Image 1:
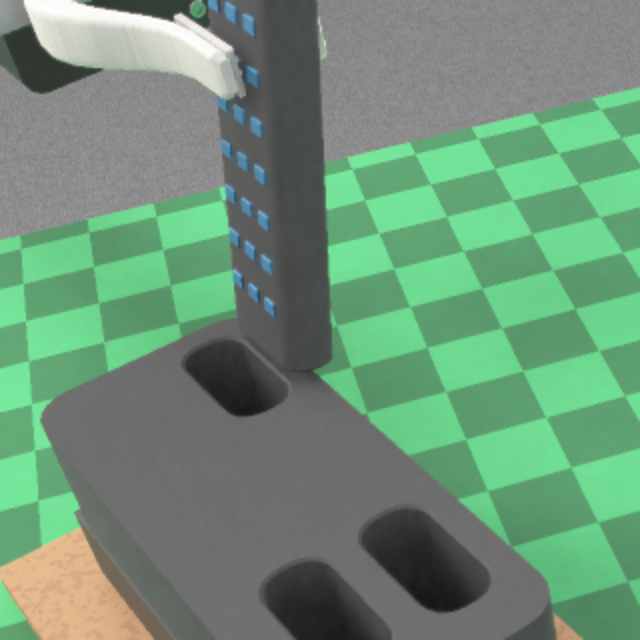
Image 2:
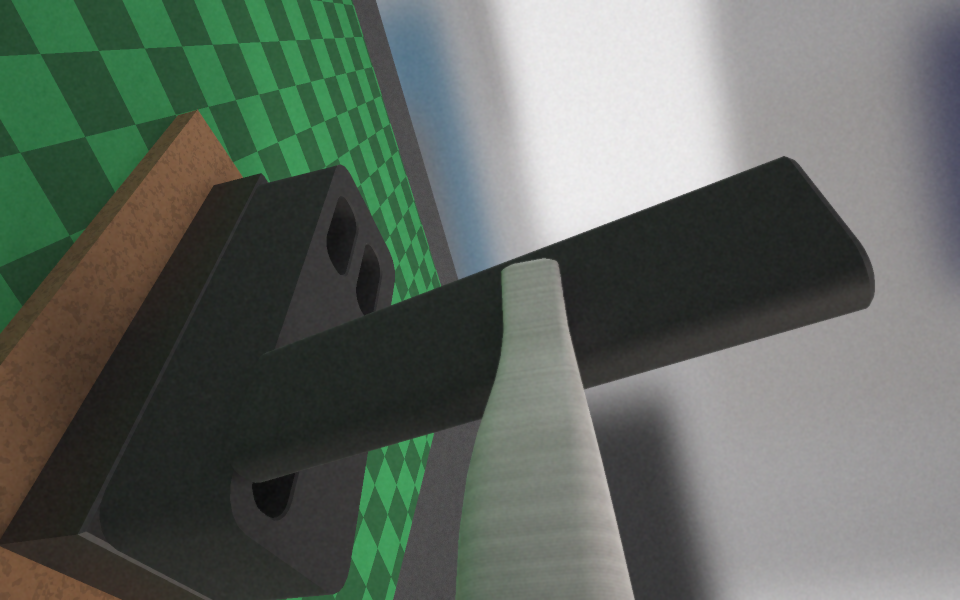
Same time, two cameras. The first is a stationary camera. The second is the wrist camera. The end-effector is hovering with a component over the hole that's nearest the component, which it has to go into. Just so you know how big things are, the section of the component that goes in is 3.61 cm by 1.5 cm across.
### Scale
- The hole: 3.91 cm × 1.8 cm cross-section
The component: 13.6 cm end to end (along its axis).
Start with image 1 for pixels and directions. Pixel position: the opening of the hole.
(235,375)
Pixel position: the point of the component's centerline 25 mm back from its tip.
(279,258)
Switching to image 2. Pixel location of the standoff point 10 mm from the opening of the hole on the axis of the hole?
(317,440)
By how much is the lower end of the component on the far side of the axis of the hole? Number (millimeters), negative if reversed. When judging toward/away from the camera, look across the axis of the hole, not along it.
-13.6
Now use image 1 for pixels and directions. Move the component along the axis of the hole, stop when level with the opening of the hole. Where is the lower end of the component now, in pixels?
(286,349)
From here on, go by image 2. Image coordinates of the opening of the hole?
(285,445)
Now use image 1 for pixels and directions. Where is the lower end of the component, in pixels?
(284,342)
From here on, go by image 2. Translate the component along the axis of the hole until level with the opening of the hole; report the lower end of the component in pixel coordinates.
(253,416)
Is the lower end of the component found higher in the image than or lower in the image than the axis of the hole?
Higher
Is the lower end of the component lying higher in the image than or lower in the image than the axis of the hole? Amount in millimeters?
9.1 mm higher
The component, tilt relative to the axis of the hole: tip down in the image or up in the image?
Down
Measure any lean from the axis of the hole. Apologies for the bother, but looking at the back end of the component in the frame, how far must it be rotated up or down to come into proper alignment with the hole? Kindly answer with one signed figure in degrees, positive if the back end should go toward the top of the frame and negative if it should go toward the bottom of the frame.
-7°
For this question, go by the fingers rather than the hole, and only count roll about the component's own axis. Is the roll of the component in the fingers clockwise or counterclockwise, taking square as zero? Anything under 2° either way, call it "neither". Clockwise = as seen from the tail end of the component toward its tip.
neither
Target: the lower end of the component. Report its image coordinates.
(261,414)
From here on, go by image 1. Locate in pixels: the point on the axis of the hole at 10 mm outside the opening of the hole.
(225,345)
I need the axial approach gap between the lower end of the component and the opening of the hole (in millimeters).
2.3
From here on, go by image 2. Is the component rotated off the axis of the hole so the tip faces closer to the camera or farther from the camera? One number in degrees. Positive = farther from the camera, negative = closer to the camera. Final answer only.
+9
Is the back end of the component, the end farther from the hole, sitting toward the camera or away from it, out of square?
Toward the camera
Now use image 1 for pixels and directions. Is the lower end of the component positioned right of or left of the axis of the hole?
Right
